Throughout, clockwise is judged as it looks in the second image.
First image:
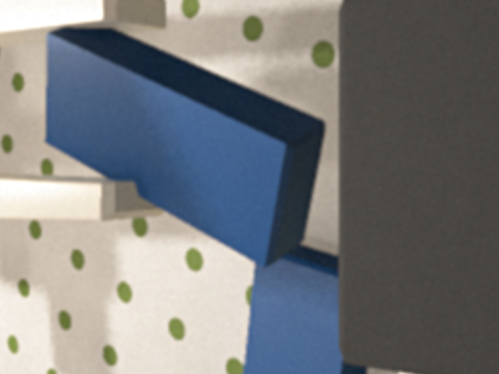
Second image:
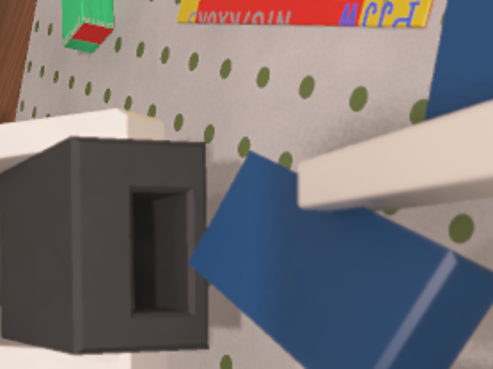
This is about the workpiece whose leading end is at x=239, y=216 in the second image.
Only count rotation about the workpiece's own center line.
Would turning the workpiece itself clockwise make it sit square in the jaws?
No
